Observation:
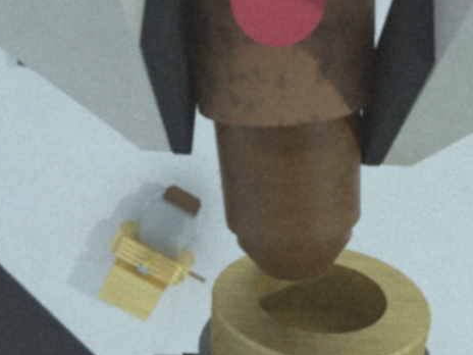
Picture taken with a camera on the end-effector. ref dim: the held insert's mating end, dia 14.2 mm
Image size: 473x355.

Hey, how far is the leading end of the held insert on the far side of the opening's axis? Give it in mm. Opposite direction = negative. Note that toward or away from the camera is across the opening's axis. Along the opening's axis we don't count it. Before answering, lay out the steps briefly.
Tip at [295, 261], opening at [320, 293]
Gap along the axis ≈ 1.1 mm
Pushed straight in, it lands at [295, 269]
Its miss has a component of 21.7 px farther from the camera
Scale that way ≈ 4.22 px/mm
Offset = 21.7 / 4.22 = 5.1 mm
=> +5.1
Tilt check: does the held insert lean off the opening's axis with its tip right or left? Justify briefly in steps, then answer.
Tip at [295, 261]
20 mm back along its center line: [285, 103]
If it were straight, that would be at [310, 103]
The difference has a component of 24.7 px left
At about 9.09 px/mm, that's 24.7 / 9.09 = 2.7 mm
Its tail end leans asin(2.7 / 20) = 8° that way, so its tip points right
=> right
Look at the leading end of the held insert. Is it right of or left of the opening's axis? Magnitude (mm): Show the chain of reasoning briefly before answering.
Tip at [295, 261], opening at [320, 293]
Gap along the axis ≈ 1.1 mm
Pushed straight in, it lands at [295, 269]
Its miss has a component of 28.0 px left
Scale that way ≈ 8.18 px/mm
Offset = 28.0 / 8.18 = 3.4 mm
=> 3.4 mm left
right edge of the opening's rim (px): [387, 301]
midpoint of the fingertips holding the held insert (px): [278, 121]
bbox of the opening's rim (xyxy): [254, 260, 387, 333]
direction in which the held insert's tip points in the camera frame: [0.08, 0.88, 0.46]
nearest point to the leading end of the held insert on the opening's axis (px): [321, 285]
